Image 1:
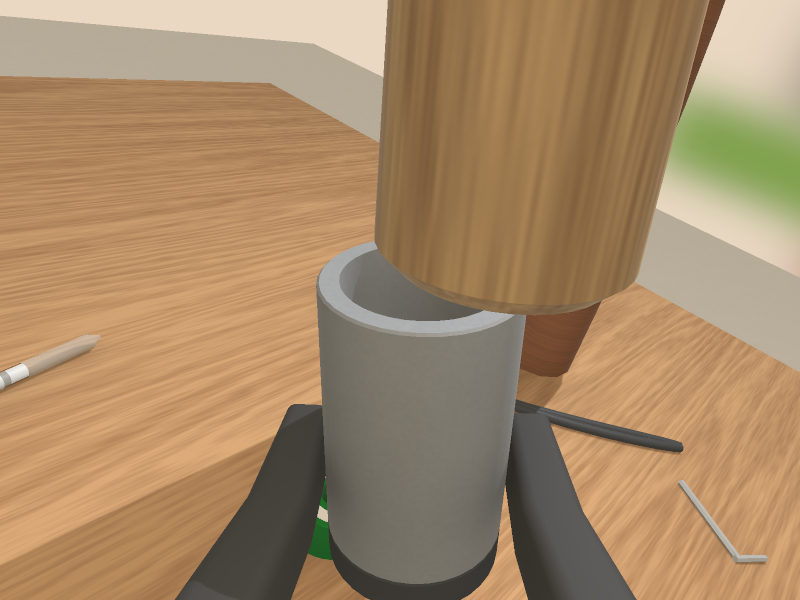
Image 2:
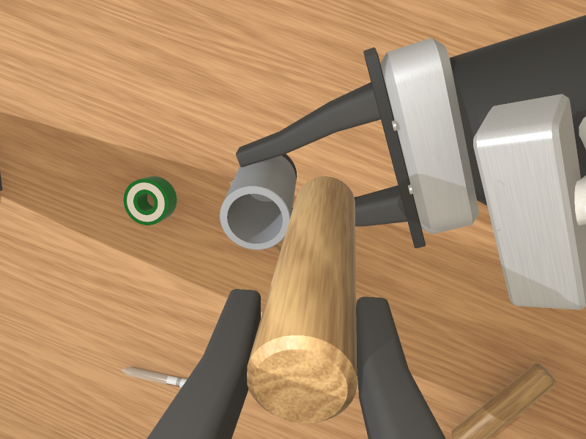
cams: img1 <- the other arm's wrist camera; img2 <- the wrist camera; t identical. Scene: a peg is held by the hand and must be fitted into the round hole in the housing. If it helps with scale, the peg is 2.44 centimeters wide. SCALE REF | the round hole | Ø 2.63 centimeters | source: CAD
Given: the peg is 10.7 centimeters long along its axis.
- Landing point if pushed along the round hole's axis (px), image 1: [484, 434]
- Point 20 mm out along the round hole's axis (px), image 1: [426, 154]
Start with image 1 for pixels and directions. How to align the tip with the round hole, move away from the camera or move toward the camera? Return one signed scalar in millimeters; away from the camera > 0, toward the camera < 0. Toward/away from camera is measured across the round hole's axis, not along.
+37
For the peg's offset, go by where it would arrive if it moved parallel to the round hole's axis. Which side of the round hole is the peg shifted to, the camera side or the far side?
The camera side, 37 mm.
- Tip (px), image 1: [501, 263]
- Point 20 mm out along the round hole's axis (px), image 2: [248, 239]
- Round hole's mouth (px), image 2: [254, 219]
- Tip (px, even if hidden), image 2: [325, 202]
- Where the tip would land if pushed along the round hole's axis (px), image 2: [325, 183]
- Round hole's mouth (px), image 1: [422, 278]
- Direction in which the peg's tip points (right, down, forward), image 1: [-0.07, 0.89, 0.46]
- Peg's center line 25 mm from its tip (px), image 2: [321, 228]
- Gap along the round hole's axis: 21 mm
